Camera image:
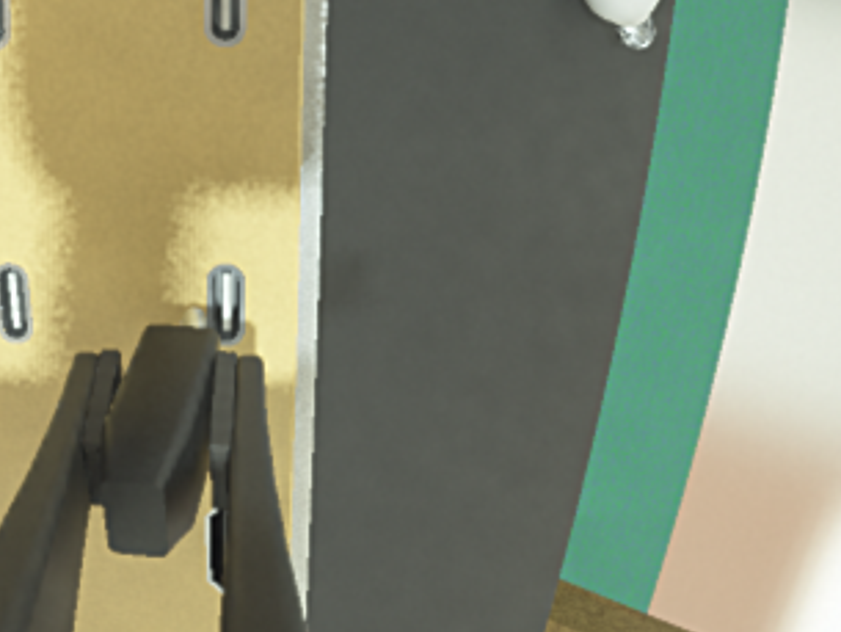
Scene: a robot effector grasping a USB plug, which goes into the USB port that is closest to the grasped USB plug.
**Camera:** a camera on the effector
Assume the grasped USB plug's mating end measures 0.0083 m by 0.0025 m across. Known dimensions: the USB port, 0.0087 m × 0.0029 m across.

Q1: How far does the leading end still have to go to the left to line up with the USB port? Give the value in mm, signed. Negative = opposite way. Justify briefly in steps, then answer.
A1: Leading end at [196, 339], USB port at [226, 305]
Gap along the axis ≈ 1.8 mm
Pushed straight in, it lands at [197, 332]
Its miss has a component of 24.6 px to the left
Scale that way ≈ 8.96 px/mm
Offset = 24.6 / 8.96 = 2.7 mm
Final answer: -2.7

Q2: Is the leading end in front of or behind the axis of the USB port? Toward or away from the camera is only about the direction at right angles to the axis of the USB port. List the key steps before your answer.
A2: Leading end at [196, 339], USB port at [226, 305]
Gap along the axis ≈ 1.8 mm
Pushed straight in, it lands at [197, 332]
Its miss has a component of 30.4 px away from the viewer
Scale that way ≈ 8.14 px/mm
Offset = 30.4 / 8.14 = 3.7 mm
Final answer: behind

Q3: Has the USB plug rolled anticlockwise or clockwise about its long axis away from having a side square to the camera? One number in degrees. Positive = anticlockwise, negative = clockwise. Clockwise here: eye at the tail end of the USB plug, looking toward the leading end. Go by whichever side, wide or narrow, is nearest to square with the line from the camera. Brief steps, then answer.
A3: Across its leading end, its midline runs from [185, 338] to [207, 340]
Square to the camera, that would run from [185, 335] to [206, 342]
So it's rolled about 18° anticlockwise
Final answer: 18

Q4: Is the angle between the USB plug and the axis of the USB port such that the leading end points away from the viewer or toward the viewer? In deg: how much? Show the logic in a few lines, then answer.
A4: Leading end at [196, 339]
30 mm back along its center line: [135, 518]
If it were straight, that would be at [171, 492]
The difference has a component of 32.4 px away from the viewer
At about 9.42 px/mm, that's 32.4 / 9.42 = 3.4 mm
Its tail end leans asin(3.4 / 30) = 7° that way, so its leading end points toward the viewer
Final answer: toward, 7°

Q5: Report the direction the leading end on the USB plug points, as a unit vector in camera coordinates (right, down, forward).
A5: [0.12, -0.54, 0.84]

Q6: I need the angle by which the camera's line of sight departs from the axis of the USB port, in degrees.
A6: 24°

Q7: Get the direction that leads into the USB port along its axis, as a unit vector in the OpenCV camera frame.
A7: [0.00, -0.45, 0.89]

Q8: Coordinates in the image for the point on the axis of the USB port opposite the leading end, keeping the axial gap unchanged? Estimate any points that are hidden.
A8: [225, 312]

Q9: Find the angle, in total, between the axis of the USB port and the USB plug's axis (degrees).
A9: 9°
